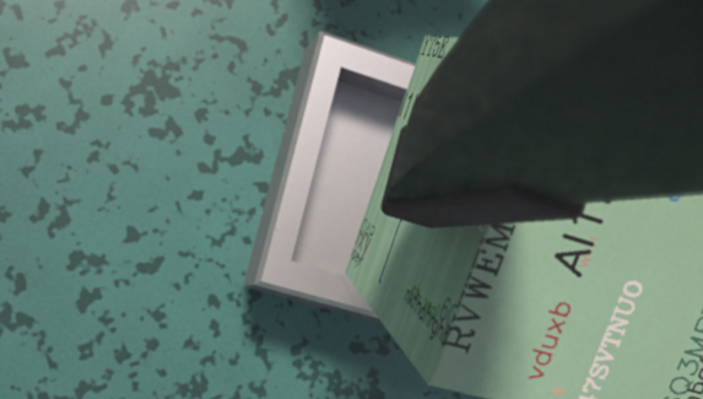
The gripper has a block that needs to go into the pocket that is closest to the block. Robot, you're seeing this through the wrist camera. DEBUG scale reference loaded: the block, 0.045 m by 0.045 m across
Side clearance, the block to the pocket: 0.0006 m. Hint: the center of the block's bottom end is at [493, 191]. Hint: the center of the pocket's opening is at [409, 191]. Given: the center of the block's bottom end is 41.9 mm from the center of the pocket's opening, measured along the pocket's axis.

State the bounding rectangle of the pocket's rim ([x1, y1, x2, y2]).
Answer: [290, 66, 518, 312]

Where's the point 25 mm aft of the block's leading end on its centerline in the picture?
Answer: [549, 221]

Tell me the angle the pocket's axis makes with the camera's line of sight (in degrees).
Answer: 21.2

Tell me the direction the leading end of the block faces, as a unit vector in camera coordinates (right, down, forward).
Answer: [-0.20, -0.27, 0.94]

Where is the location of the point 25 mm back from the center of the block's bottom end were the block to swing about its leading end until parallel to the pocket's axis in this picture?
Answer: [560, 172]

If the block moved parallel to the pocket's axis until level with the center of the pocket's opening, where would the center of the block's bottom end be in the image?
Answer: [415, 213]

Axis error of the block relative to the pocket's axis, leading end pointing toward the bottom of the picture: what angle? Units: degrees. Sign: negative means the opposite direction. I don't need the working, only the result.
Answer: -16.2

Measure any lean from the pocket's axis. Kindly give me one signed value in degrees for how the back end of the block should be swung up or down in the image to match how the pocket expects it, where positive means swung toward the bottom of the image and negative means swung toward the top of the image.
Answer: -16.2°

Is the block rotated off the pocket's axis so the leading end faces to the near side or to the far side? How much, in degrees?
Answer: 9.0° to the far side

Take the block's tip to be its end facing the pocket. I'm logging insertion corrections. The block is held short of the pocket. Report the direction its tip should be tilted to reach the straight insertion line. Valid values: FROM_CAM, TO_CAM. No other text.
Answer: TO_CAM
